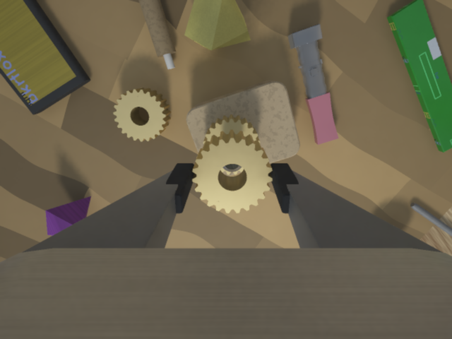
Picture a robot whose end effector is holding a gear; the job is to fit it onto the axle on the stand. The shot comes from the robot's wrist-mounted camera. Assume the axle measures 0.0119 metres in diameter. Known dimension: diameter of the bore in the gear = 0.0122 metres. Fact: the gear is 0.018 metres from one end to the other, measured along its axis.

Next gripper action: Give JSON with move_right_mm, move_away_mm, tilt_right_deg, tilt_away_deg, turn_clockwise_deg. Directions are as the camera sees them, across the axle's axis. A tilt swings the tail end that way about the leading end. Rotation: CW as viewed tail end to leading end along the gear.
{"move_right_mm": 0.0, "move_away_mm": -0.1, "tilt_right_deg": 0, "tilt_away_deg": 1, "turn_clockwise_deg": 0}
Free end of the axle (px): [231, 162]
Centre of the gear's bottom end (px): [231, 164]
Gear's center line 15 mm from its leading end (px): [232, 175]
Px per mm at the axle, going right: 2.0
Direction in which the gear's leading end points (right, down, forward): [-0.01, -0.34, 0.94]
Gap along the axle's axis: 3.7 mm
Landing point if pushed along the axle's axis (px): [231, 162]
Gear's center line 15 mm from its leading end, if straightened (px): [232, 175]
